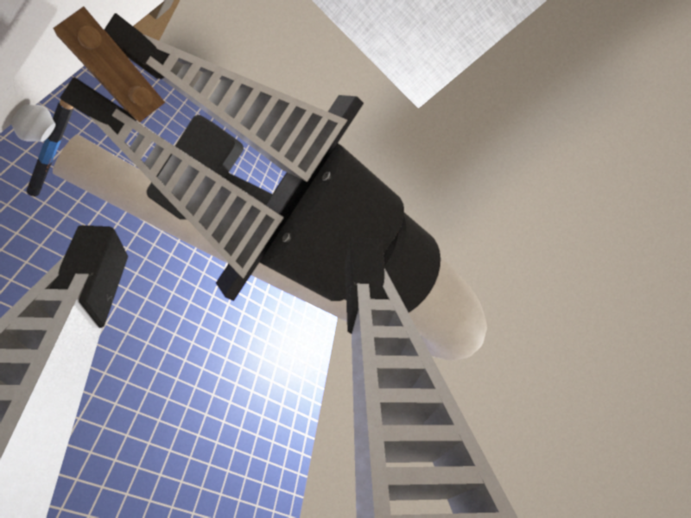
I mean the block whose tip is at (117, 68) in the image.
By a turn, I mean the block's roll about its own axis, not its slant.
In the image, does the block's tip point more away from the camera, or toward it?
Toward
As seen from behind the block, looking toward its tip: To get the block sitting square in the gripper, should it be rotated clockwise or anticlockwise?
Clockwise
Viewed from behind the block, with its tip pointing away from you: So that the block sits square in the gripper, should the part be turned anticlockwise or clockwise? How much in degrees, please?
16 deg clockwise
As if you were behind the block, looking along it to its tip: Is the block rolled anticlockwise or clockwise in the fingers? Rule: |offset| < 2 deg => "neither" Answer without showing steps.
Anticlockwise
